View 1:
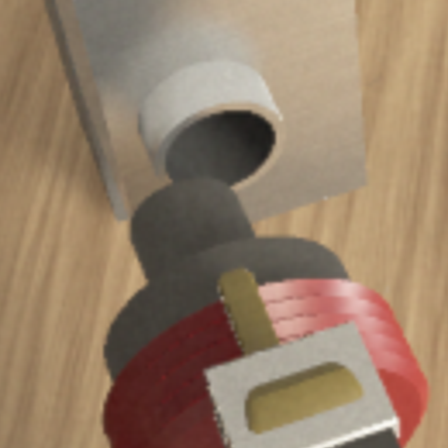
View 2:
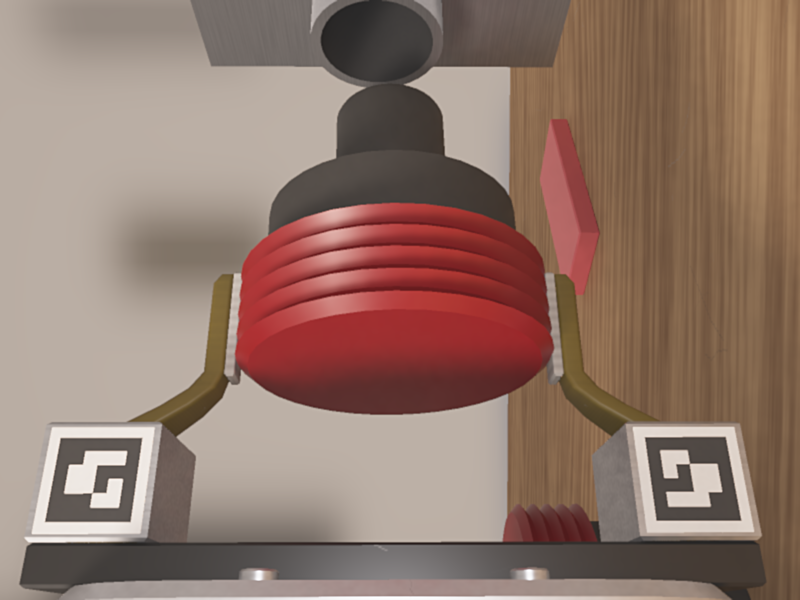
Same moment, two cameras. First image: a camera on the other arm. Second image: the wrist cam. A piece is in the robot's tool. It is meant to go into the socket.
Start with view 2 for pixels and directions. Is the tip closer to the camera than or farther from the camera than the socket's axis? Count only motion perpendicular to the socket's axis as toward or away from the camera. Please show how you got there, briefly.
View 2: tip at [389, 118], socket at [376, 43]
View 1: tip at [182, 215], socket at [220, 151]
Let g be the gap along the axis, d the offset away from view 2's camera, and s the offset to the right in view 2
s ≈ 2.6 mm
In view 2 it looks 14.0 mm out along the axis: 0.72 g + 0.69 d - 0.01 s = 14.0
In view 1 it looks -10.8 mm across the axis (right is positive): -0.99 d - 0.16 s = -10.8
Solving: g = 9.4 mm, d = 10.5 mm
So: Farther
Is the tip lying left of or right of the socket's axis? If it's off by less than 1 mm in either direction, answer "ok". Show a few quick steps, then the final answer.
Tip at [389, 118], socket at [376, 43]
Gap along the axis ≈ 9.4 mm
Pushed straight in, it lands at [390, 81]
Its miss has a component of 13.4 px right
Scale that way ≈ 5.08 px/mm
Offset = 13.4 / 5.08 = 2.6 mm
So: Right
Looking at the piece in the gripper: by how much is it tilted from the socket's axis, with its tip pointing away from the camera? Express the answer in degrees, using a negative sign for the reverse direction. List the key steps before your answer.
If it were straight, the piece would be seen about 52° from end-on
It's seen about 50° from end-on
Its back end leans 52 - 50 = 2° closer to the camera, so its tip points farther from the camera
So: 2
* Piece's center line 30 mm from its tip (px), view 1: [238, 345]
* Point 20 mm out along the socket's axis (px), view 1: [255, 232]
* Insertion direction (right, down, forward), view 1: [-0.35, -0.78, 0.52]
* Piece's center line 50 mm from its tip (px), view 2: [394, 353]
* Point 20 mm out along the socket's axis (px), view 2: [375, 128]
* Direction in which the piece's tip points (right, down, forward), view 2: [-0.02, -0.90, 0.44]
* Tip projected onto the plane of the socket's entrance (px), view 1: [167, 177]
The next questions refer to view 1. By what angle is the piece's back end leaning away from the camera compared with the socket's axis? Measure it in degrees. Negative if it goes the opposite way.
1
